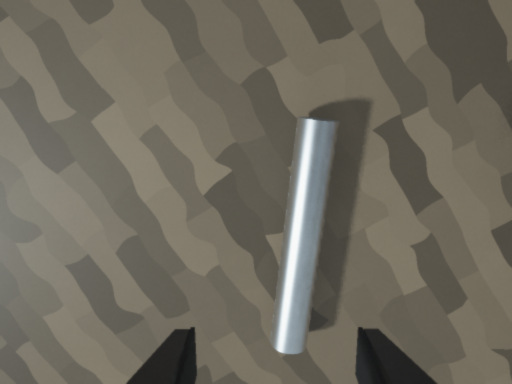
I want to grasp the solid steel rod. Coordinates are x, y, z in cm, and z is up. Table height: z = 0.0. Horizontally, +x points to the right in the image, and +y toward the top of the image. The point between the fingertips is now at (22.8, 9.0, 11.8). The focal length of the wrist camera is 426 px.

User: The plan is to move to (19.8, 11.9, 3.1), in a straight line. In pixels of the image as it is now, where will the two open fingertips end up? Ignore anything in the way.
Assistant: (153, 174) and (248, 173)

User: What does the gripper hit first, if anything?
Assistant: Nothing

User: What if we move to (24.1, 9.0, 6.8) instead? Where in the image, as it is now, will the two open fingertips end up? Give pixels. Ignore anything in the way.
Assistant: (250, 271) and (362, 271)
